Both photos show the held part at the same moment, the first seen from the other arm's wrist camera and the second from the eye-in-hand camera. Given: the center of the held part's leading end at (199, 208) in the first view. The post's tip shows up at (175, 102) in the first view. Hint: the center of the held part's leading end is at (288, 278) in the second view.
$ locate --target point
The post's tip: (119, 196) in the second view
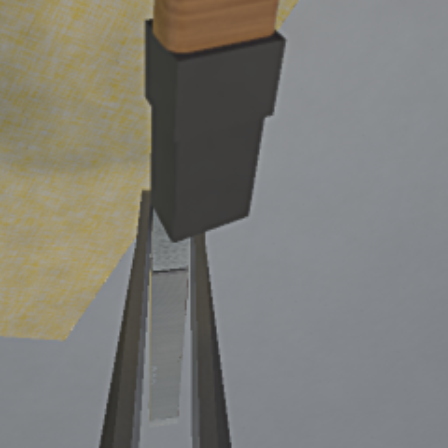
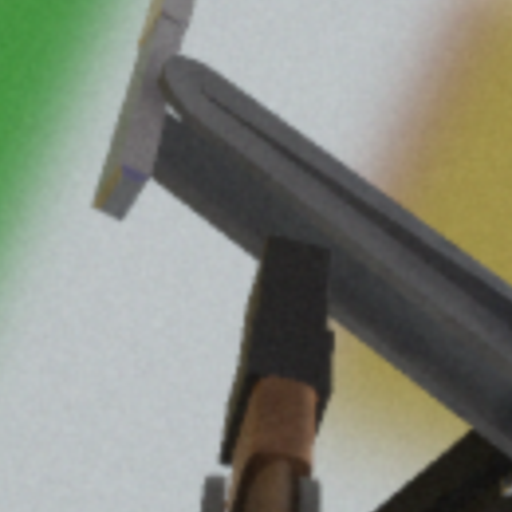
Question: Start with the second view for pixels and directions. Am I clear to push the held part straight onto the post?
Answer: Not yet. Tilt the held part's tail end 2° right, pivoting on its leading end. Turn it 17° clockwise, as seen from its tail end. Shift the held part 29 mm left and 11 mm closer to the camera. Then slide it straight on.
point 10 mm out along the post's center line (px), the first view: (176, 68)
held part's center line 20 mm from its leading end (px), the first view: (206, 125)
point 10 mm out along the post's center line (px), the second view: (110, 230)
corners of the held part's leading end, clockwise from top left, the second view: (267, 232), (332, 248), (308, 323), (245, 308)
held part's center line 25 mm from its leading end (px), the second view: (279, 369)
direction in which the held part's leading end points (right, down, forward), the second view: [-0.01, -0.50, 0.86]
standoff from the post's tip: 1 mm
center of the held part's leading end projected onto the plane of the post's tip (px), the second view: (288, 276)
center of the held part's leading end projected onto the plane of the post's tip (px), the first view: (199, 210)
